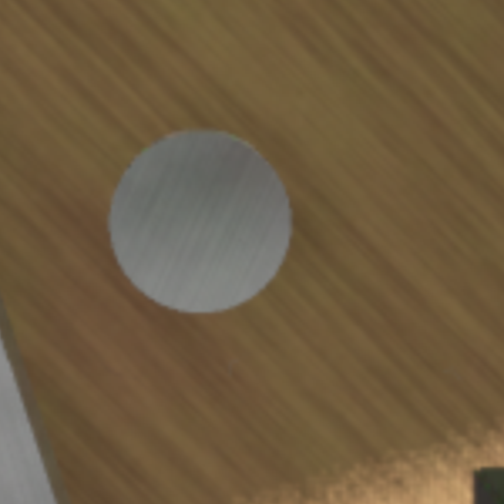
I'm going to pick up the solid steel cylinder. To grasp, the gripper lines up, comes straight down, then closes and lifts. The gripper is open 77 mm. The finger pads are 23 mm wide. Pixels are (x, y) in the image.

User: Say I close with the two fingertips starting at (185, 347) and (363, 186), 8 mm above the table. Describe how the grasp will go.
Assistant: It slips out as the fingers close.
